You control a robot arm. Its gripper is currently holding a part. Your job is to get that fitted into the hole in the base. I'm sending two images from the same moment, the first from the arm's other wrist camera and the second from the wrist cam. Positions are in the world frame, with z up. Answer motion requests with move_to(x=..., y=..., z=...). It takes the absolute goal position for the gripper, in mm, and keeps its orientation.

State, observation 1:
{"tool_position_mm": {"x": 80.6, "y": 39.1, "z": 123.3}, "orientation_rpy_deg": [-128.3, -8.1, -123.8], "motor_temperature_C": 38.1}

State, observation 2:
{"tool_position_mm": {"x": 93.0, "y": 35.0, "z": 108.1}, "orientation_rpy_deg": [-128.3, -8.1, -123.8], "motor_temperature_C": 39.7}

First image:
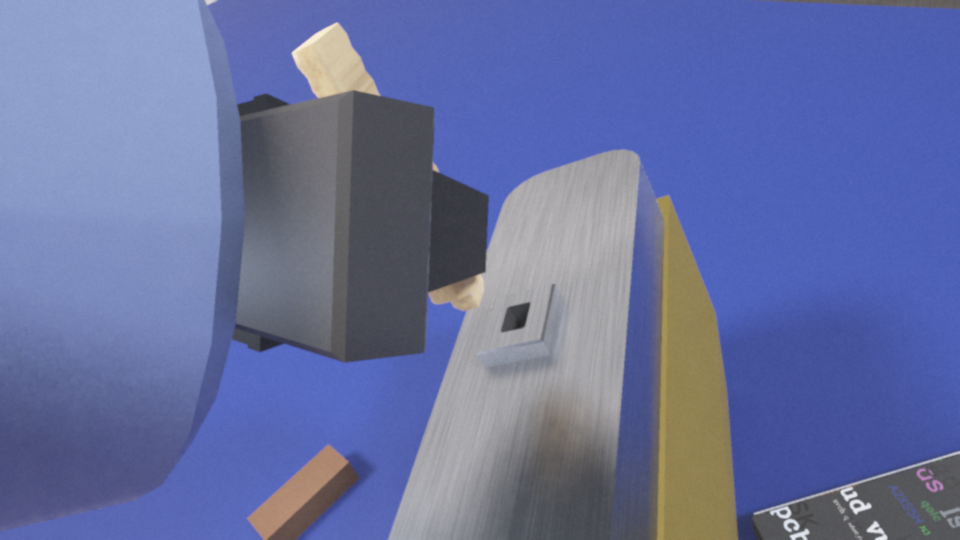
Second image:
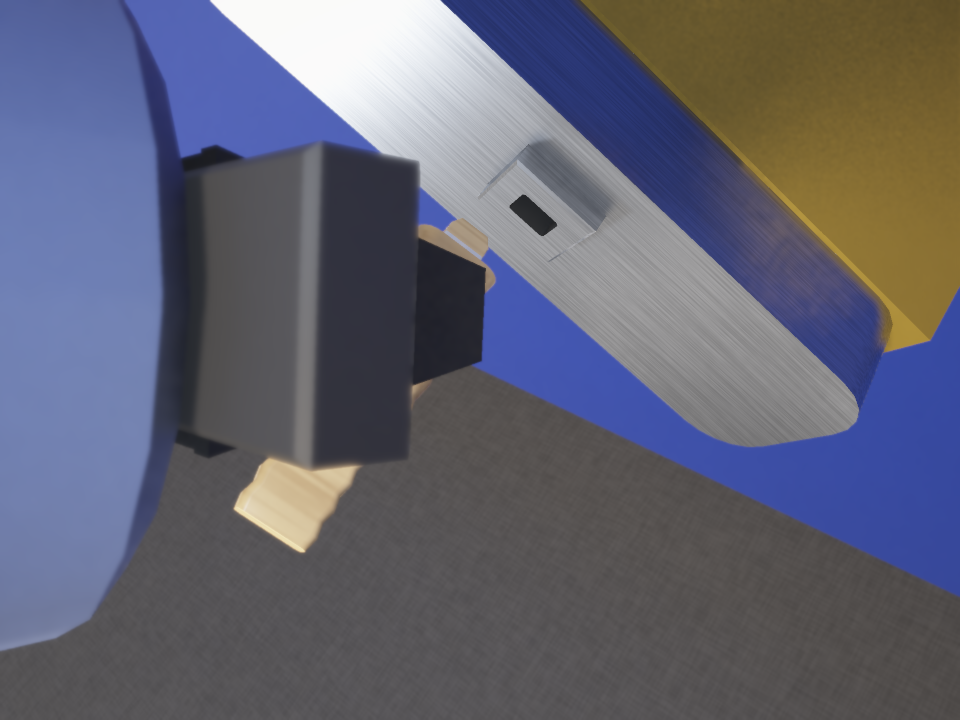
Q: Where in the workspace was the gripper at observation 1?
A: {"x": 80.6, "y": 39.1, "z": 123.3}

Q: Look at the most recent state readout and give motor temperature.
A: 39.7 C
